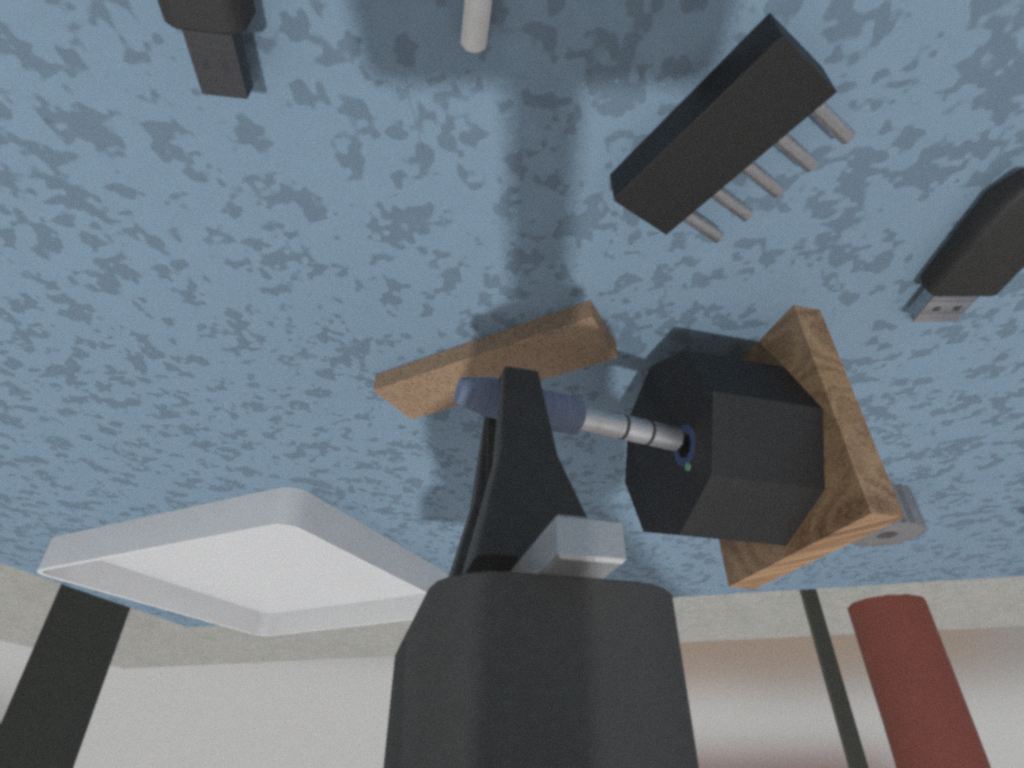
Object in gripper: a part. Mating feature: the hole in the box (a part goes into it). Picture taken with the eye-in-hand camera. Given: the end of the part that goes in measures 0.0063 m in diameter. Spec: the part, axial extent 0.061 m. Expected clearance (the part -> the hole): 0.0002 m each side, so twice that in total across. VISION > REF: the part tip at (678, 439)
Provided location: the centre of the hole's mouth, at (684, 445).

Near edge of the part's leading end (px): (683, 440)
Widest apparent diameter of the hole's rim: 26 px
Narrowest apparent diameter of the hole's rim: 13 px
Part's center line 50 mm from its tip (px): (501, 399)
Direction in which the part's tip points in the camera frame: [0.93, 0.22, 0.30]
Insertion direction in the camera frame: [0.97, 0.14, 0.20]
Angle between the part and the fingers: 90°
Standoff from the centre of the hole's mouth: 0 mm
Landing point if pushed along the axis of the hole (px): (679, 439)
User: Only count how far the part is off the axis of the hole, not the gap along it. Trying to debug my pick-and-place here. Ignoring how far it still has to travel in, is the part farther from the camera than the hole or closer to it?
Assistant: Farther
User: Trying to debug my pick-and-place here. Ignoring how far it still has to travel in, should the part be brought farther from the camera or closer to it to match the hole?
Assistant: Closer
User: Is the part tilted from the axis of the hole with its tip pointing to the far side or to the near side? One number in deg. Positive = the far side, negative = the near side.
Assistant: +6
